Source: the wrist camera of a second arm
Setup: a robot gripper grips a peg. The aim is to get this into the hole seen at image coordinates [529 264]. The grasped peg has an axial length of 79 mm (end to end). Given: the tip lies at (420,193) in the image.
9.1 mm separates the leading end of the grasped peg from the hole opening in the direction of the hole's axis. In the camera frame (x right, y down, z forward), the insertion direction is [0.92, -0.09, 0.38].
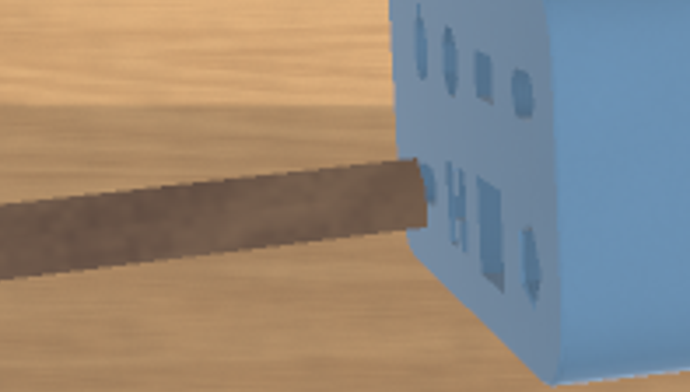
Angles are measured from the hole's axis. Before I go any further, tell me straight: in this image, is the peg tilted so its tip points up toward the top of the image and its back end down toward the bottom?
Yes

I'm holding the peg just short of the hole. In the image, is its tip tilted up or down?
Up

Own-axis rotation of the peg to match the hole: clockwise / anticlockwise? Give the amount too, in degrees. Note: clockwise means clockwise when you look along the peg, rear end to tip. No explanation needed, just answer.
14.7 degrees clockwise

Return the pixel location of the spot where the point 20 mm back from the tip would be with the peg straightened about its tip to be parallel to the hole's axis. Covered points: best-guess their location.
(227,207)

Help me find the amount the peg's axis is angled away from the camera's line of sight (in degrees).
81.1

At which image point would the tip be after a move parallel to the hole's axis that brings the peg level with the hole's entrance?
(504,187)

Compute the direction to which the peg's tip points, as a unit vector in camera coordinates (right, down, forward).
[0.92, -0.14, 0.36]

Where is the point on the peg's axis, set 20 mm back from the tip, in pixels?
(227,216)

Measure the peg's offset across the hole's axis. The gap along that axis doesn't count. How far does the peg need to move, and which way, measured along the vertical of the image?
8.4 mm toward the bottom

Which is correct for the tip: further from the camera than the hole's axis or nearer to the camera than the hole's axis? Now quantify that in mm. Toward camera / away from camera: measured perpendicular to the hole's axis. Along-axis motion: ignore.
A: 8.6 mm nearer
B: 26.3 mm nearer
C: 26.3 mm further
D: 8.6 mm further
D

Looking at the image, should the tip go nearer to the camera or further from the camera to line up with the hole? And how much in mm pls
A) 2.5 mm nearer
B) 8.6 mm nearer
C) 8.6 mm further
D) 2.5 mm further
B

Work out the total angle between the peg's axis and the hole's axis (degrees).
3.0
